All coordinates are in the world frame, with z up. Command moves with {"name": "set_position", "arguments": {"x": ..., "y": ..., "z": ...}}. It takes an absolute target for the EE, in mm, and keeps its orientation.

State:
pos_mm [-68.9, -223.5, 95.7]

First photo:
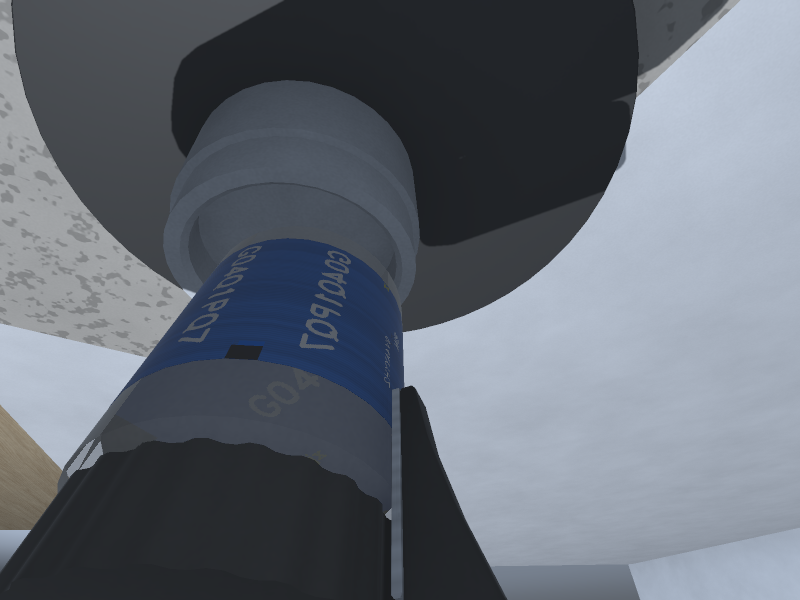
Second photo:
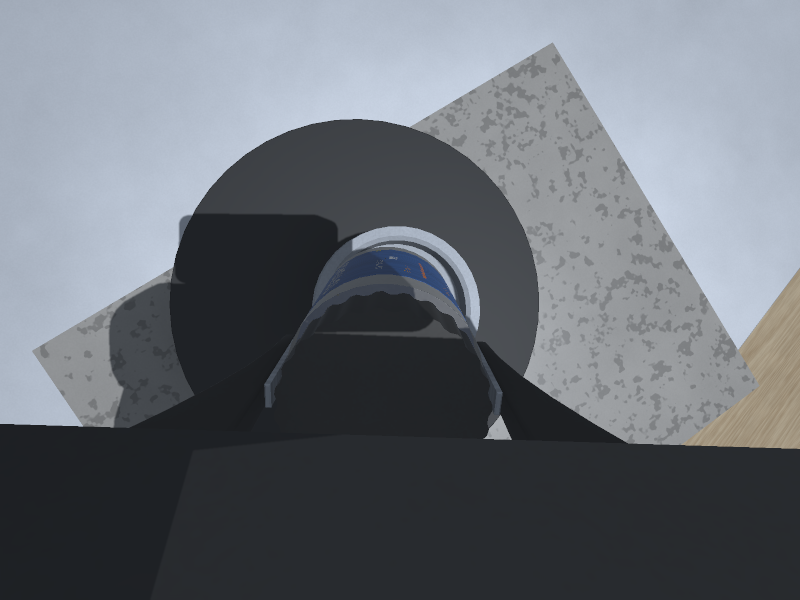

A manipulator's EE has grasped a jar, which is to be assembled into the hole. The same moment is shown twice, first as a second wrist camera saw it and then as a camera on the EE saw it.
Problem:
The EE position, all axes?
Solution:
[-68.9, -223.5, 95.7]
